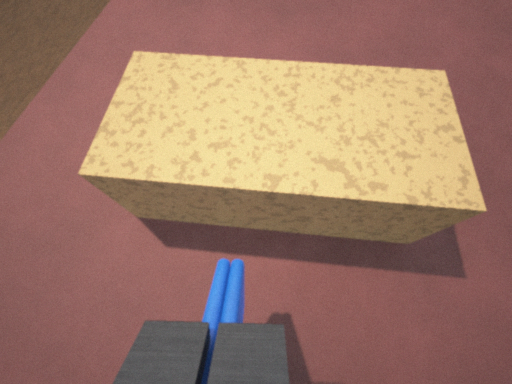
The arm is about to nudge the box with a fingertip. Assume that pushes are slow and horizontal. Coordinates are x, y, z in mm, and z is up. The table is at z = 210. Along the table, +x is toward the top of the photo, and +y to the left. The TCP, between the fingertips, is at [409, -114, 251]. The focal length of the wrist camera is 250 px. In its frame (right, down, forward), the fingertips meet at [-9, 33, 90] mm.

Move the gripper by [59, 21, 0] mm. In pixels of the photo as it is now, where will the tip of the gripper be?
[192, 148]

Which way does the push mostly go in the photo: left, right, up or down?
up

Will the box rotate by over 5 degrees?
Yes.

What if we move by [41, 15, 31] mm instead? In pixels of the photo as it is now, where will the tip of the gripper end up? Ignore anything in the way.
[181, 137]

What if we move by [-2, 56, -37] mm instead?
[125, 294]

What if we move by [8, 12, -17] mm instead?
[209, 268]

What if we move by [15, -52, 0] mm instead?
[367, 242]

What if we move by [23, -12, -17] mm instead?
[263, 233]
